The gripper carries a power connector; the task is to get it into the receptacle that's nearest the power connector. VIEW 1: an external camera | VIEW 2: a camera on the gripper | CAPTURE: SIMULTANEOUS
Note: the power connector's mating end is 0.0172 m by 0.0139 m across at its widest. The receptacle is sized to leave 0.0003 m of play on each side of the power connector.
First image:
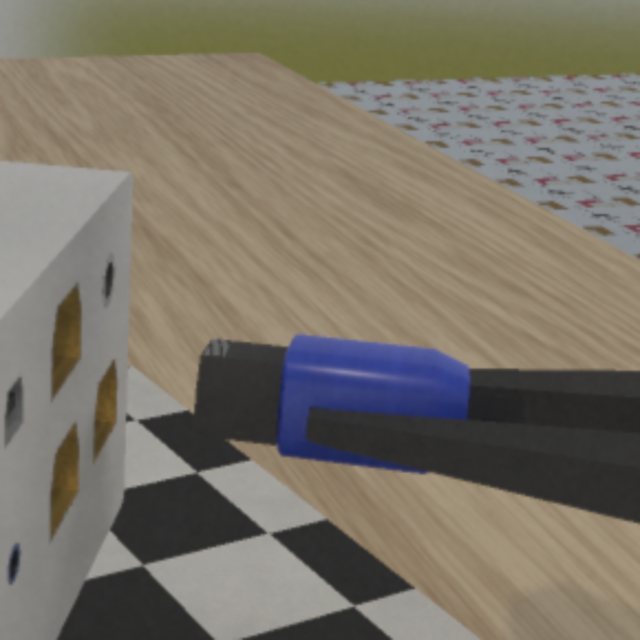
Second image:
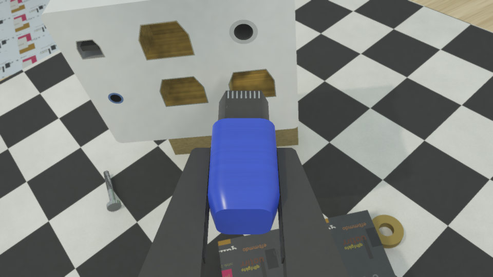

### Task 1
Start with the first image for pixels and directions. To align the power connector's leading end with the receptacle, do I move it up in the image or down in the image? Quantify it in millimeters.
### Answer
Down, 6.4 mm
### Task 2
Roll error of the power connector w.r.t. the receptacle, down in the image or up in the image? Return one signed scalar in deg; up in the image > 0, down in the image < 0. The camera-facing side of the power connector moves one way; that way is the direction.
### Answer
7.5
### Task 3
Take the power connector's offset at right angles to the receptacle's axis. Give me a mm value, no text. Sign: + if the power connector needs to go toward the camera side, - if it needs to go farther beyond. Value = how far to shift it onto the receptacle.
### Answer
-5.4
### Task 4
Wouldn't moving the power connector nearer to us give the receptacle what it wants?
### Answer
No
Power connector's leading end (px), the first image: [203, 383]
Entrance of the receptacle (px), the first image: [105, 407]
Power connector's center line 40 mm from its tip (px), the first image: [430, 410]
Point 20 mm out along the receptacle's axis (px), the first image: [212, 420]
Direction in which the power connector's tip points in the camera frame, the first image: [-0.97, -0.10, 0.22]
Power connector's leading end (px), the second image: [243, 104]
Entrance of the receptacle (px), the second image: [251, 85]
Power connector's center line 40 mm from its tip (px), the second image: [243, 204]
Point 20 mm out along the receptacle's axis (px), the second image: [252, 122]
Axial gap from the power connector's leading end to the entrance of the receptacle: 18.4 mm
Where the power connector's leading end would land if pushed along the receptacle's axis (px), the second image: [243, 70]
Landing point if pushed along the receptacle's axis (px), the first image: [103, 371]
